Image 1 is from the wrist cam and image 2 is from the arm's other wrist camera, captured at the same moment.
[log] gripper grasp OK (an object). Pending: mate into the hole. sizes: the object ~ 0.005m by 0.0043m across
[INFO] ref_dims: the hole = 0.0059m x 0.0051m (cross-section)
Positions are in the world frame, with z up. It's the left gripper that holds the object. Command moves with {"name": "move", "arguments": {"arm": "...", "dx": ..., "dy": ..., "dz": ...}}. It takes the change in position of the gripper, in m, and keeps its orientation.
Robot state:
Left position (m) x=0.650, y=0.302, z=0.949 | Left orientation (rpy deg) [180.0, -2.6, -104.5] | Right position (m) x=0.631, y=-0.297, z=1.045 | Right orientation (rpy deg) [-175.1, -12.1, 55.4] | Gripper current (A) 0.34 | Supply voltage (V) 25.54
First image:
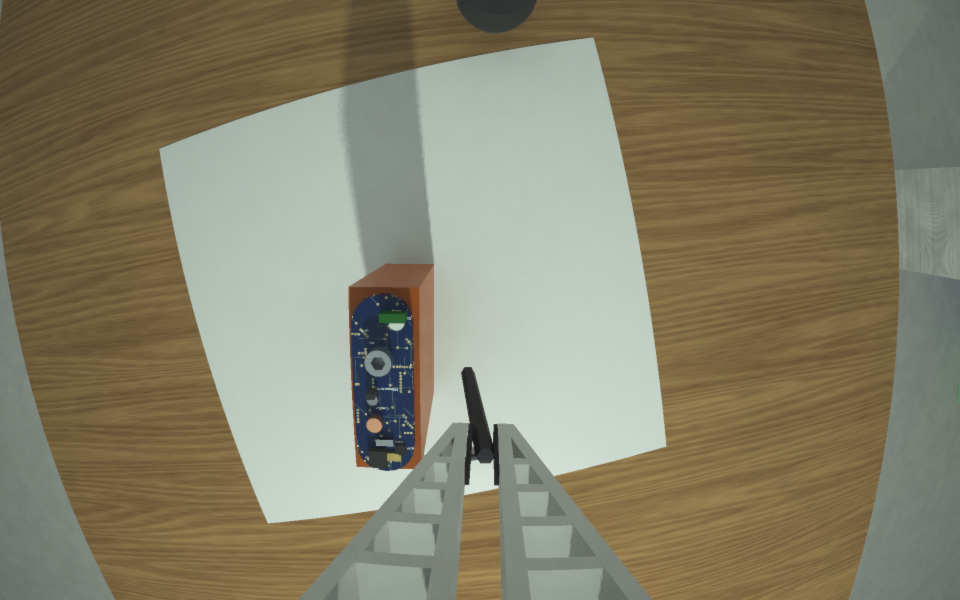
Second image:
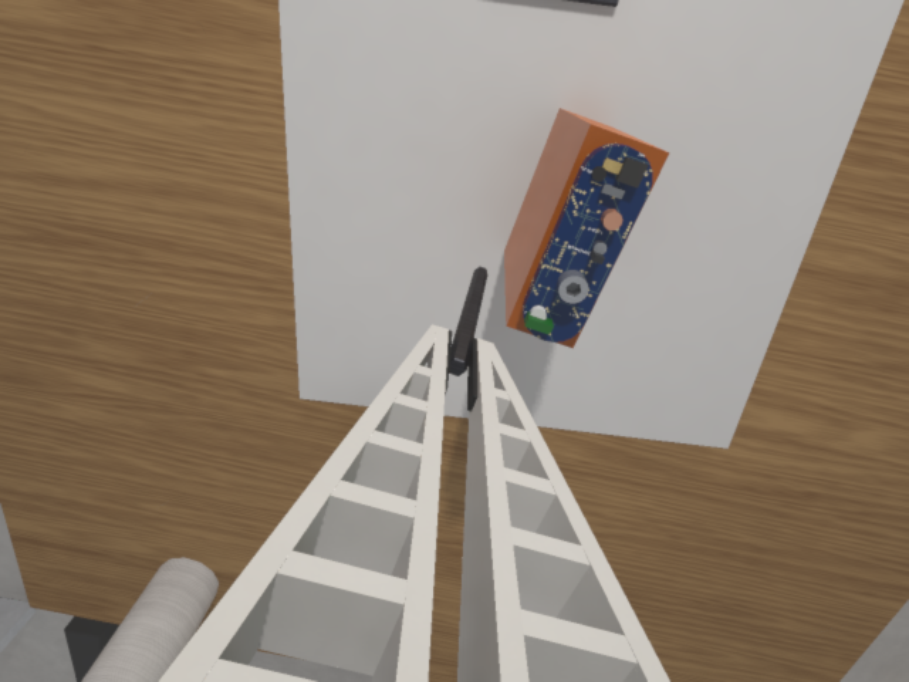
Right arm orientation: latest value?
[-175.1, -12.1, 55.4]
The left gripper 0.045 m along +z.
{"name": "move", "arguments": {"arm": "left", "dx": 0.000, "dy": 0.000, "dz": 0.045}}
